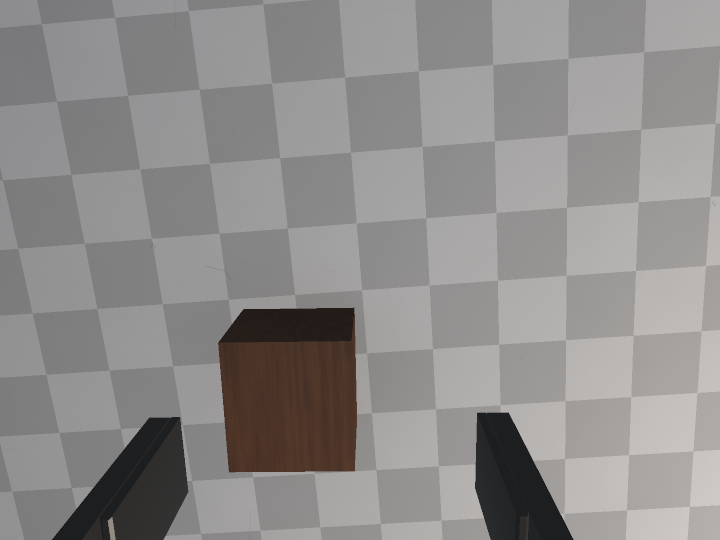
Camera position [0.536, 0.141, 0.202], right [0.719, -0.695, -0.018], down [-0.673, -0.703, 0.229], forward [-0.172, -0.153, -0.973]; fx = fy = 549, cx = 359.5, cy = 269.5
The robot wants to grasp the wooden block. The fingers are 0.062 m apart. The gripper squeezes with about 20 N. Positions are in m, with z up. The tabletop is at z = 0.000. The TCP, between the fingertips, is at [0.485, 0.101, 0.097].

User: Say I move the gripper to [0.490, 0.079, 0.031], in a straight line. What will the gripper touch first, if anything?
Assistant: The wooden block

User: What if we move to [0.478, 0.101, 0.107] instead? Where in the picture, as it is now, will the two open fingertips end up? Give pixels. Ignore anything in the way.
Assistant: [145, 503] and [458, 500]

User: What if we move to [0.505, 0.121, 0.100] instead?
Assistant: [173, 330] and [489, 324]
